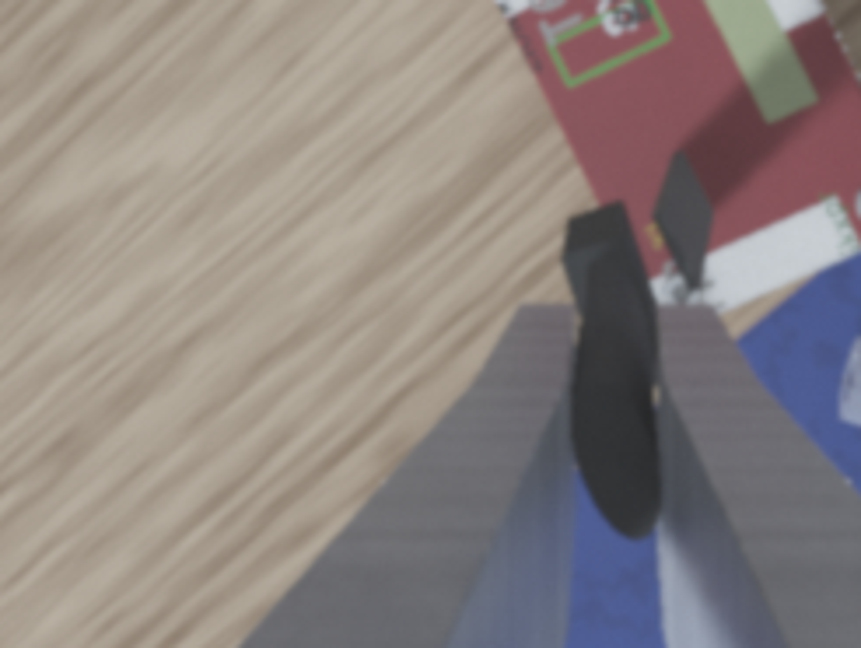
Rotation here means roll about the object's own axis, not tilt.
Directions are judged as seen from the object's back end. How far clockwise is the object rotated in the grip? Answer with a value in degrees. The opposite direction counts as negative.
-18.7

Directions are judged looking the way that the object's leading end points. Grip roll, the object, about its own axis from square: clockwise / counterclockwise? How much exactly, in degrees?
Counterclockwise, 18.7 deg
